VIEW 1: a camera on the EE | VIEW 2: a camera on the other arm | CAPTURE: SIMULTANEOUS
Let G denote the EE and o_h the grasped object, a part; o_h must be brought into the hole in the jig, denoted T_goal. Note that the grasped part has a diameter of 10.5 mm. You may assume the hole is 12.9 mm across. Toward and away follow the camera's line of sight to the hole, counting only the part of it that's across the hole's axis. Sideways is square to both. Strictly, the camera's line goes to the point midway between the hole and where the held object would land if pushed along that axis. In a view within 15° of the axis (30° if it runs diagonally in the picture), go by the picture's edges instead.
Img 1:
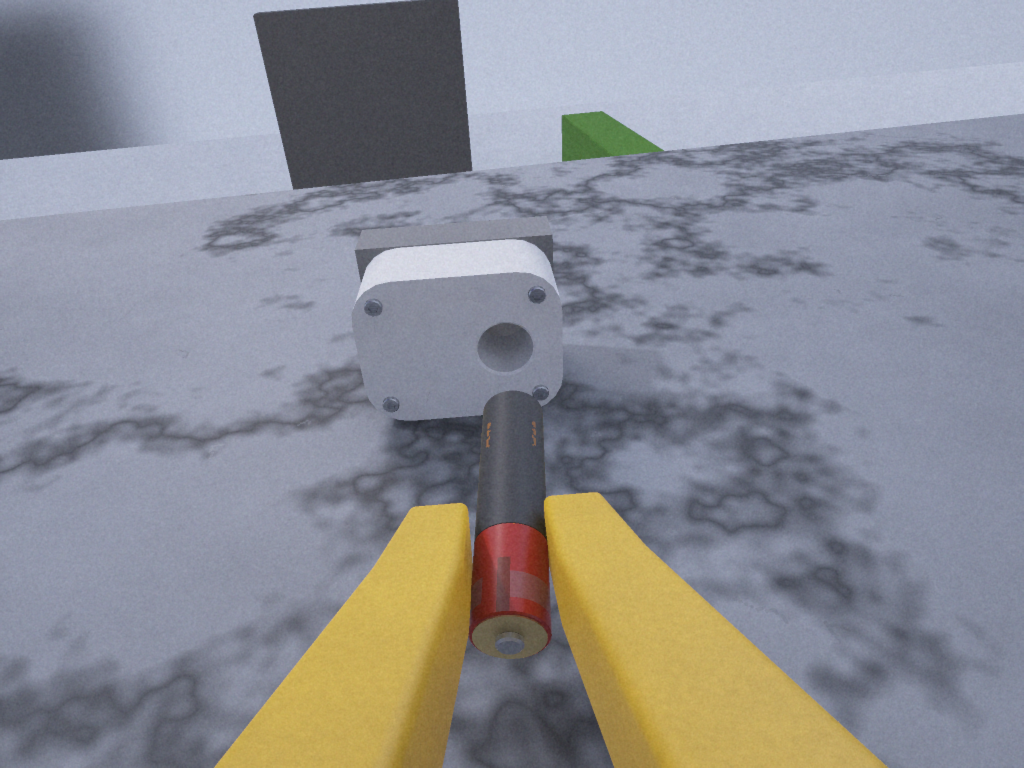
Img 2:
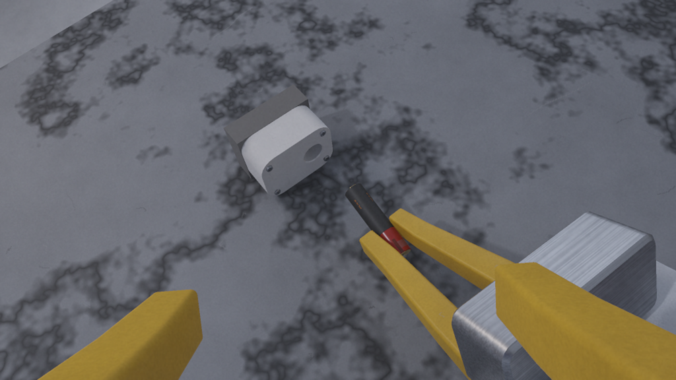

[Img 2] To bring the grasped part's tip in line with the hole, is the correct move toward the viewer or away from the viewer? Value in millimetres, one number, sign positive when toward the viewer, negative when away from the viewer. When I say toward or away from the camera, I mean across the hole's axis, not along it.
-7.3
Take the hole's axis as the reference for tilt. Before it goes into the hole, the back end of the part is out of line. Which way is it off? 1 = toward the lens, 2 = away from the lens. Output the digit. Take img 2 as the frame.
2
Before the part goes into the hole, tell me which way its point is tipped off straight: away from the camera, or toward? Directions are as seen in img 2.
Toward
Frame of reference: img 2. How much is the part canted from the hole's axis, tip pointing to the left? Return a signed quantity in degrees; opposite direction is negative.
-6
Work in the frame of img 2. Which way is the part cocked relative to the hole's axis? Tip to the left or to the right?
Right
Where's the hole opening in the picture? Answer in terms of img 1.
(505, 349)
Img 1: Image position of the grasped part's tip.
(512, 412)
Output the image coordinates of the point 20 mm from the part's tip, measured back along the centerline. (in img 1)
(511, 496)
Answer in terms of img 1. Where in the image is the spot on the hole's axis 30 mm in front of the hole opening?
(513, 425)
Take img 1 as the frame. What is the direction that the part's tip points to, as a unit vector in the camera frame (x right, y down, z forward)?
[0.02, -0.61, 0.79]
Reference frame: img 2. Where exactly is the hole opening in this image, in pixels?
(313, 153)
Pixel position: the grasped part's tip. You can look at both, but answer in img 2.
(352, 189)
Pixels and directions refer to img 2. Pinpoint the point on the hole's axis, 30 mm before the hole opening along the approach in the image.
(346, 188)
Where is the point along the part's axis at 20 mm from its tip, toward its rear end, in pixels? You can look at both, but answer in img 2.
(374, 218)
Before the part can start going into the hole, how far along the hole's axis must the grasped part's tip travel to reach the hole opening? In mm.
36.5 mm
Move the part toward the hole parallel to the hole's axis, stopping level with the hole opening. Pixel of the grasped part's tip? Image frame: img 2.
(311, 145)
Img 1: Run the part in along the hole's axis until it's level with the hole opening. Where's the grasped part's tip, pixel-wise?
(502, 319)
